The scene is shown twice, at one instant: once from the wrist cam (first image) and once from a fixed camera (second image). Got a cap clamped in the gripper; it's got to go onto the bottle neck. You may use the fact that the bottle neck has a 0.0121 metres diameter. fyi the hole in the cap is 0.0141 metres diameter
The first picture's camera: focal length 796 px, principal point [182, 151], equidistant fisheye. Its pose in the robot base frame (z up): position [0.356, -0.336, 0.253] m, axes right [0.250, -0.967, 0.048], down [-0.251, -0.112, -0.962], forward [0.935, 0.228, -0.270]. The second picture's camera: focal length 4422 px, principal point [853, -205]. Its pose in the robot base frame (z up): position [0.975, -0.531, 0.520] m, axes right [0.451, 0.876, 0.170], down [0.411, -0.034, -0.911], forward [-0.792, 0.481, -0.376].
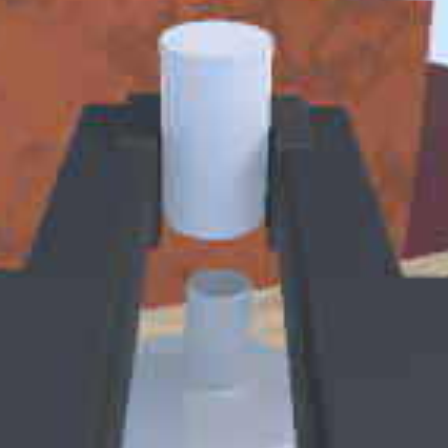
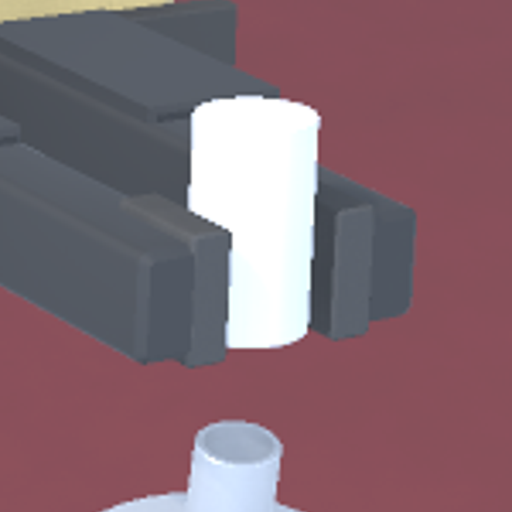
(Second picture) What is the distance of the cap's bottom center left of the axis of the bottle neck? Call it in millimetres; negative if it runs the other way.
1
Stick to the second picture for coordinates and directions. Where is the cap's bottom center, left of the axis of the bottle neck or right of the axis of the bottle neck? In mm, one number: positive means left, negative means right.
1
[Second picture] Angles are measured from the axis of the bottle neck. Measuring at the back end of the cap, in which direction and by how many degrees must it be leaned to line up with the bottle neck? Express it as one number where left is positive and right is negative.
-5°
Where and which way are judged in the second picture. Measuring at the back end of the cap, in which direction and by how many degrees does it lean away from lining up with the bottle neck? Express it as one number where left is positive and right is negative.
+5°
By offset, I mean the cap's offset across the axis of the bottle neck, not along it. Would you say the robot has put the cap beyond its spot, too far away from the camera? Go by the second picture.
Yes
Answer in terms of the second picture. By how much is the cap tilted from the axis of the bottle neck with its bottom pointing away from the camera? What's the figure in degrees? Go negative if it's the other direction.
-11
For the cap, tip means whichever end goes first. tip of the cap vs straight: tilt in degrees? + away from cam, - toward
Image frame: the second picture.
-11°
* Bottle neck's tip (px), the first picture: [220, 283]
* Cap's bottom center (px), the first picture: [213, 212]
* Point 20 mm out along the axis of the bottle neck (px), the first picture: [227, 177]
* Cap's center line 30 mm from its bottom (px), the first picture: [216, 43]
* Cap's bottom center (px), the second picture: [245, 328]
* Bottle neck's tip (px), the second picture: [238, 443]
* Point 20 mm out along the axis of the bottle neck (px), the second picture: [255, 318]
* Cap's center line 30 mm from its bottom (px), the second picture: [256, 121]
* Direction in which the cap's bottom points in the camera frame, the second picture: [-0.08, 0.98, 0.21]
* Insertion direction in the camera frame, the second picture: [-0.17, 0.91, 0.38]
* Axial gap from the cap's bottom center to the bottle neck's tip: 15 mm
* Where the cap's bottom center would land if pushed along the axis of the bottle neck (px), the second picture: [232, 422]
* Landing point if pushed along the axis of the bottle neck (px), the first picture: [208, 294]
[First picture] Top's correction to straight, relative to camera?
12° away from the camera.
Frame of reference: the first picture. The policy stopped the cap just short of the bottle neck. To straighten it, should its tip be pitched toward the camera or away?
Its tip should be pitched toward the camera.
